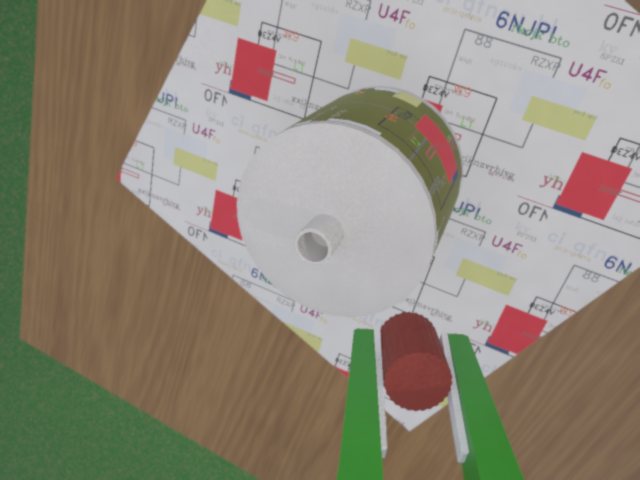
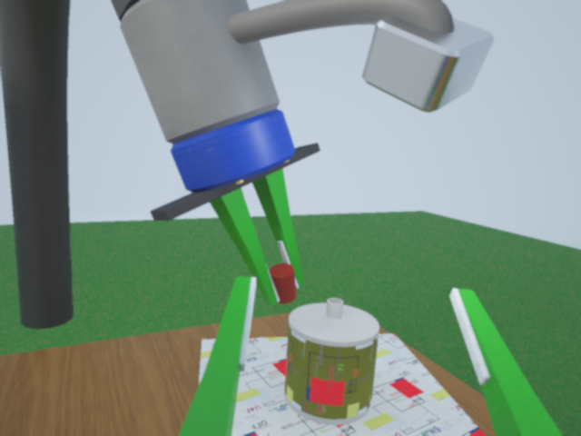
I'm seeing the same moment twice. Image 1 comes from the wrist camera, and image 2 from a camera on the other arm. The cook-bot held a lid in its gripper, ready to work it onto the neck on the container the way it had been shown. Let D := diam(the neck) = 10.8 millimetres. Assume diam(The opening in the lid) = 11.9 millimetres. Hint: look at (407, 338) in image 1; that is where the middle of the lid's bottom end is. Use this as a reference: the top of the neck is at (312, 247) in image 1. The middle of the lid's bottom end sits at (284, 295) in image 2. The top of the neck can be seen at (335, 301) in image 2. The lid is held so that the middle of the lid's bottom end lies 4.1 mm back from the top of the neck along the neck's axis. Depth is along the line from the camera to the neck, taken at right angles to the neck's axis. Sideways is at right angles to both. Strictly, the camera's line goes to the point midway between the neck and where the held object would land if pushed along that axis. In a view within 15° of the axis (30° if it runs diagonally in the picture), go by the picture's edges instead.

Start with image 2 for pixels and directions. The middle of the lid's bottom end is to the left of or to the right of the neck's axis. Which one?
left
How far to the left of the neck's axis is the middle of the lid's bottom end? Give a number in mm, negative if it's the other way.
33.1
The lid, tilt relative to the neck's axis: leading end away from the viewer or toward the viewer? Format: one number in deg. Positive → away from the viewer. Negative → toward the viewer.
20
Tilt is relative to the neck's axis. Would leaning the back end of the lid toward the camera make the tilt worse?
Yes
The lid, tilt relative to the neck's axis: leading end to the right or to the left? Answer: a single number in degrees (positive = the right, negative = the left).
7
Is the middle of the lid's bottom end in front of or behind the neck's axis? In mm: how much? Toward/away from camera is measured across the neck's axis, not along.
in front, 8.8 mm
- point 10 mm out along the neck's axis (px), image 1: (298, 263)
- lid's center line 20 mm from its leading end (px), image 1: (417, 381)
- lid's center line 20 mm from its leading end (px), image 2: (281, 271)
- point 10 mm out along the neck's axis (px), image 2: (336, 286)
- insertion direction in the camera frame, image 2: [-0.06, 0.98, 0.19]
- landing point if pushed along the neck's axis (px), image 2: (284, 302)
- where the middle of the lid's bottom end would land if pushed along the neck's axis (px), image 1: (410, 329)
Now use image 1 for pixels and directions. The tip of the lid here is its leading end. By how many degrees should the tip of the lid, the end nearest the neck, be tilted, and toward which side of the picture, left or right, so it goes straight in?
14° to the right
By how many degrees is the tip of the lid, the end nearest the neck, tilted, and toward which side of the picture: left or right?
14° to the left
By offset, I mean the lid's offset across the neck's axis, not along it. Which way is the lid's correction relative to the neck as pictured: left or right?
Left
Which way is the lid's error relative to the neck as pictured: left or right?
Right
